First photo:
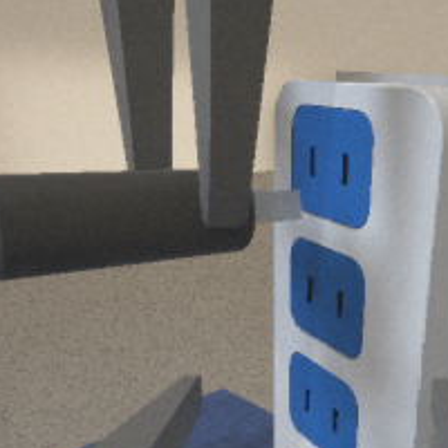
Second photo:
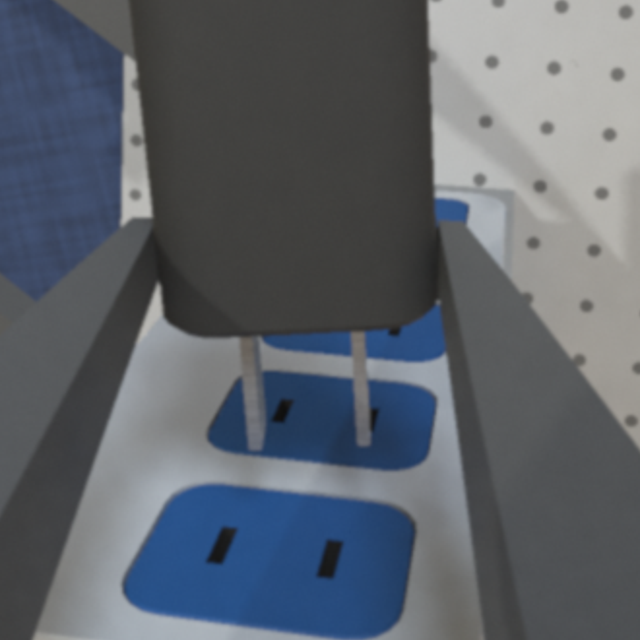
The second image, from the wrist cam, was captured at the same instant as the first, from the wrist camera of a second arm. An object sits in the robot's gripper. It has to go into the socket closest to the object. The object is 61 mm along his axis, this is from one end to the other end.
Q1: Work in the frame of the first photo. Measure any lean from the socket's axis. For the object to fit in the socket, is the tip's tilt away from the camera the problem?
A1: Yes
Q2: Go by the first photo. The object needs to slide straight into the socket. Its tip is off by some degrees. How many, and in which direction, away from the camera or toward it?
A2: 4 degrees, away from the camera.
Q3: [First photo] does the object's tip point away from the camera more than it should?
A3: yes
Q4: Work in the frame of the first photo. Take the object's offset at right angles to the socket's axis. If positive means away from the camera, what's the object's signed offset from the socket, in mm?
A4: +3.9 mm
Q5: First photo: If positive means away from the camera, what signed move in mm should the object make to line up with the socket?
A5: -3.9 mm
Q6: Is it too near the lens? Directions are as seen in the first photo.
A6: No
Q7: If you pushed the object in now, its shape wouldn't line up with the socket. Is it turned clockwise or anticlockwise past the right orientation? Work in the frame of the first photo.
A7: It's turned anticlockwise past it.
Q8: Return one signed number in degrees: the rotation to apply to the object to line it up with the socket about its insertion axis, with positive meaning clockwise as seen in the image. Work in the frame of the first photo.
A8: 9
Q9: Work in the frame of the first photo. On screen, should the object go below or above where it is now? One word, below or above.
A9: above
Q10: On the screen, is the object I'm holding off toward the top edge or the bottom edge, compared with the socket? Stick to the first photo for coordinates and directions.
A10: bottom
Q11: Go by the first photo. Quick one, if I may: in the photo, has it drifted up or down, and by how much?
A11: Down, 7.6 mm
